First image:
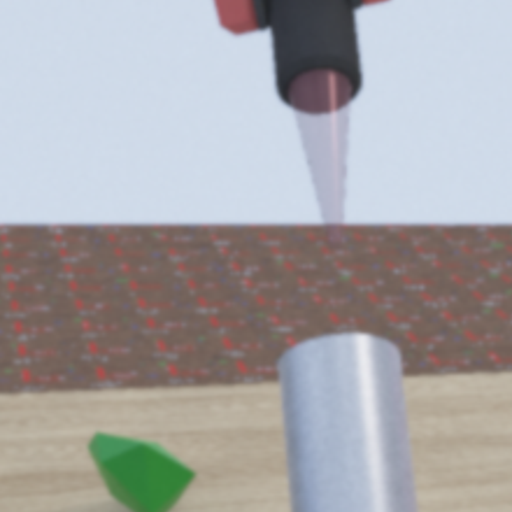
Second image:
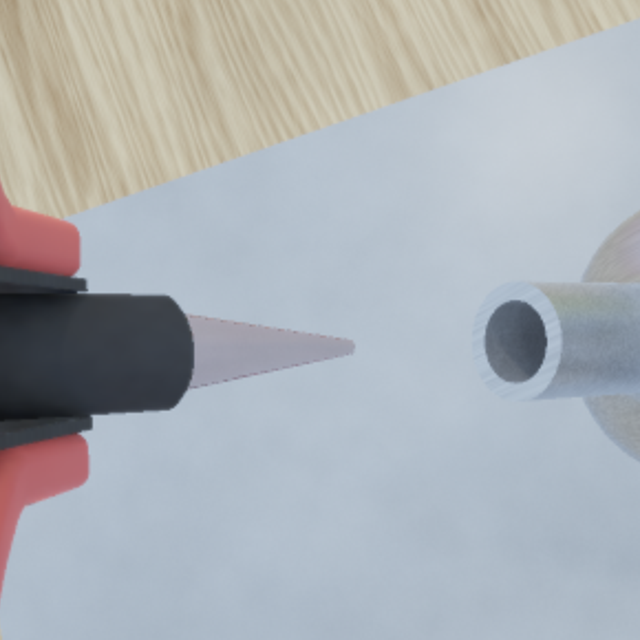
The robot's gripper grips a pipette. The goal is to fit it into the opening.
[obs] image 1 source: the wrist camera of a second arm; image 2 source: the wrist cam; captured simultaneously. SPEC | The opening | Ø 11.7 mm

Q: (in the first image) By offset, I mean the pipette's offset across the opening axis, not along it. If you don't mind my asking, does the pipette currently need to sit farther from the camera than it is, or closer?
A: closer

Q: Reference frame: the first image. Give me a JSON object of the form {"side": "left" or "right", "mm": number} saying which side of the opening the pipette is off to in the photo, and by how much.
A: {"side": "right", "mm": 1.3}
